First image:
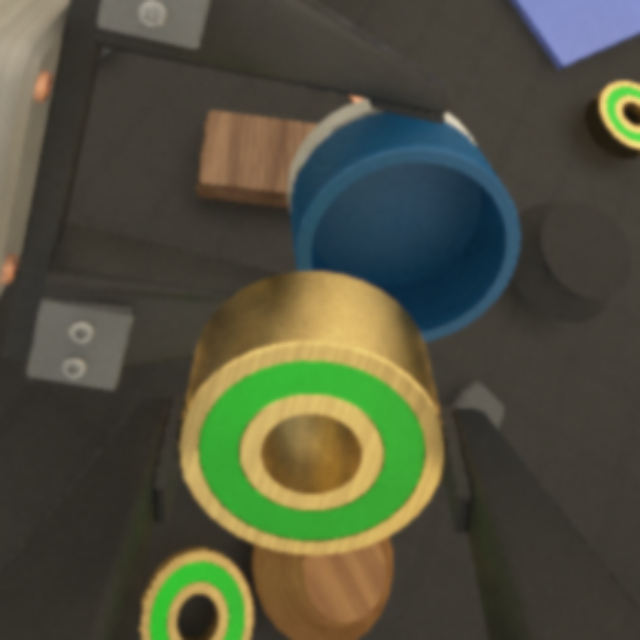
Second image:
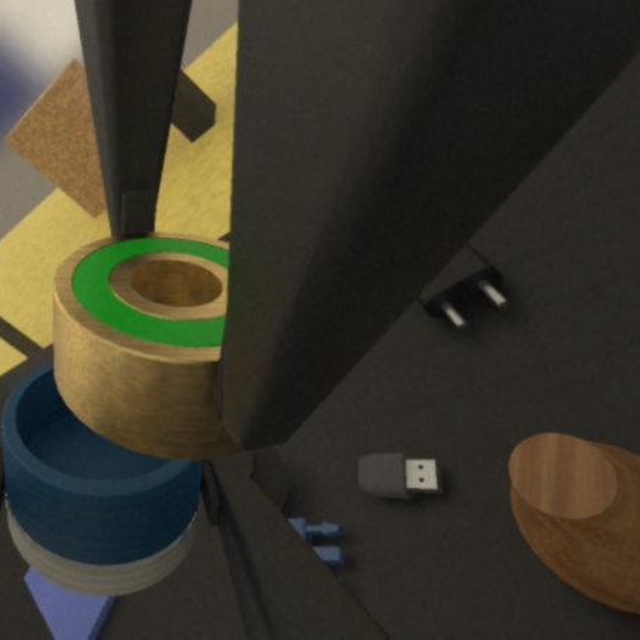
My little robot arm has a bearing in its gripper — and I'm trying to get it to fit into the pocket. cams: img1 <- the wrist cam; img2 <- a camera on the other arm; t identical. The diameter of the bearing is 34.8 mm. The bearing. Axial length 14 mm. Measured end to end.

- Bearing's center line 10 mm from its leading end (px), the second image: (172, 308)
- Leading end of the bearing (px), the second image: (167, 363)
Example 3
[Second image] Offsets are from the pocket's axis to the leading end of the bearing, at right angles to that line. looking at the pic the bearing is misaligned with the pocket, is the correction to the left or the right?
to the left
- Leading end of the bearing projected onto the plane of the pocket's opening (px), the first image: (299, 277)
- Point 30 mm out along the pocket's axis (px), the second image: (104, 272)
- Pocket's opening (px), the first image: (409, 251)
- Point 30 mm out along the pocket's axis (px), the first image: (456, 378)
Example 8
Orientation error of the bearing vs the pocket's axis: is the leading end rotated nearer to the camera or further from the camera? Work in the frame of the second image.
Further
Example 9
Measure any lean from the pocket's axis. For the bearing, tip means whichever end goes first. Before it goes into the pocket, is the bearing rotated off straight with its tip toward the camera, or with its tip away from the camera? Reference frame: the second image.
It's rotated with its tip away from the camera.
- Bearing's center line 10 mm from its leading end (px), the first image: (311, 427)
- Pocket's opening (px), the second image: (102, 409)
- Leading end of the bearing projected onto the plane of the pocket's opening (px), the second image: (161, 481)
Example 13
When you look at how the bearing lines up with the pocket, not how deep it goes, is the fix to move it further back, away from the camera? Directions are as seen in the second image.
Yes
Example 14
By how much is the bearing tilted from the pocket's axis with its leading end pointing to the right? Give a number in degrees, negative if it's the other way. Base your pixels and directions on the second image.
-2
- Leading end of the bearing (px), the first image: (311, 372)
